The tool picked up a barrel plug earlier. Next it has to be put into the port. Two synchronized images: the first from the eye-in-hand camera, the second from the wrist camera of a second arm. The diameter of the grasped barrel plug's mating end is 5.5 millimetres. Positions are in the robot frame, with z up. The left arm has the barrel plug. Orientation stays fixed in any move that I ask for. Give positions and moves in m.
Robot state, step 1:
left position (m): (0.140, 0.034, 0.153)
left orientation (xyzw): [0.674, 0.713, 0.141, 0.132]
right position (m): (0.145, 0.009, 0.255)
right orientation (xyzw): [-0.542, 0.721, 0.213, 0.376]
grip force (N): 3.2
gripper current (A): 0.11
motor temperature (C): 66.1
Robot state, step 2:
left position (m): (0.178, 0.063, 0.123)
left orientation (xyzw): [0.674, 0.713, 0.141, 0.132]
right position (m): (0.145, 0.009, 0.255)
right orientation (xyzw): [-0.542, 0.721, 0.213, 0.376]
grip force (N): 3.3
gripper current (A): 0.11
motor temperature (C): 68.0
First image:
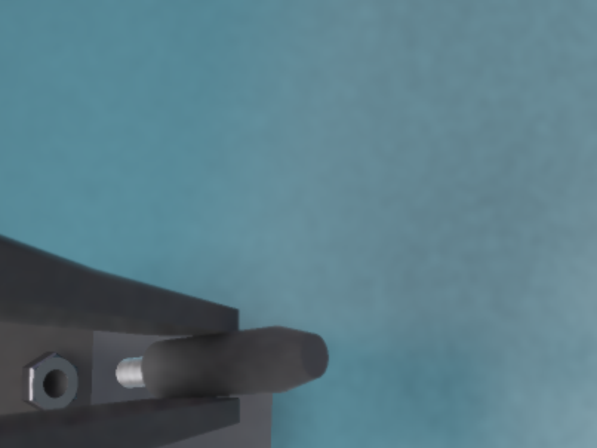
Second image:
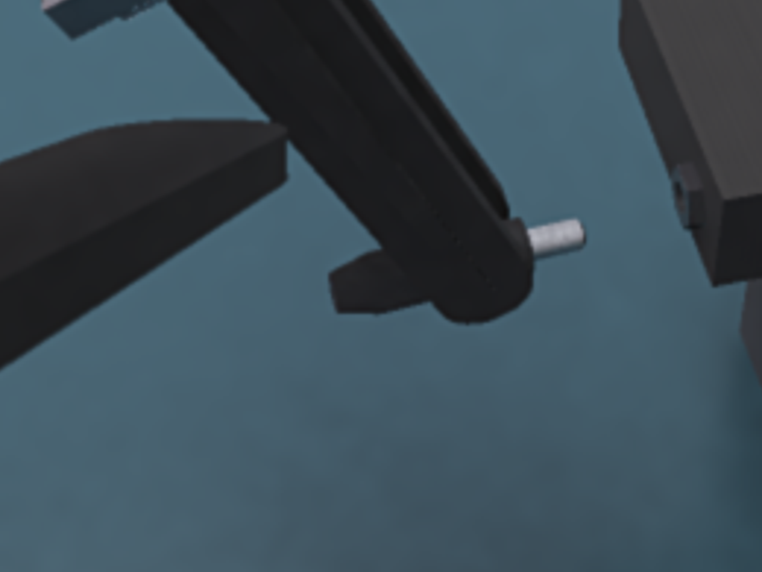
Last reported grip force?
3.3 N
